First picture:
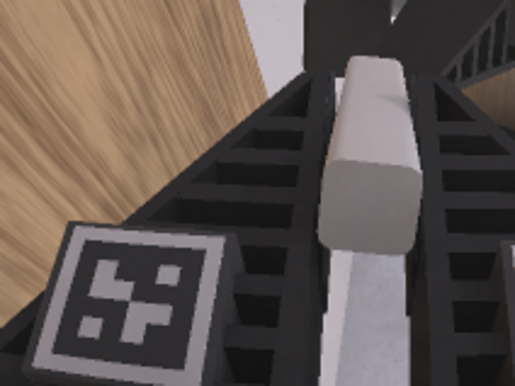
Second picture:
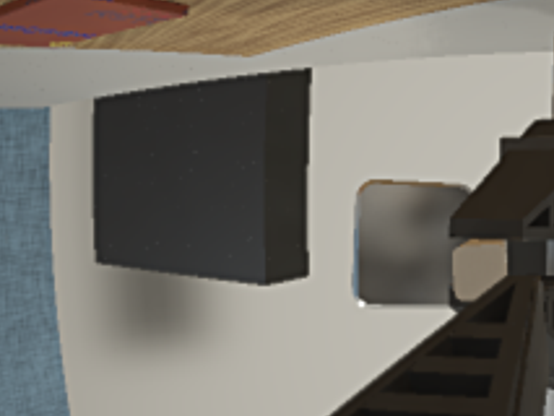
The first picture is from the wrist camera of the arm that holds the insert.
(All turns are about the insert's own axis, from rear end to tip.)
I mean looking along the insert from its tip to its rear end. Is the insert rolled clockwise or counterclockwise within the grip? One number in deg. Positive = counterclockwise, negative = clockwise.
+4.9

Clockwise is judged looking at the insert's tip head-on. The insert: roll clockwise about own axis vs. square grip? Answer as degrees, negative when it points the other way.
-4.9

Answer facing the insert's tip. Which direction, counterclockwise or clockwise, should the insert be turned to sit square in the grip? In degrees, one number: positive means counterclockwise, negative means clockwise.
-4.9
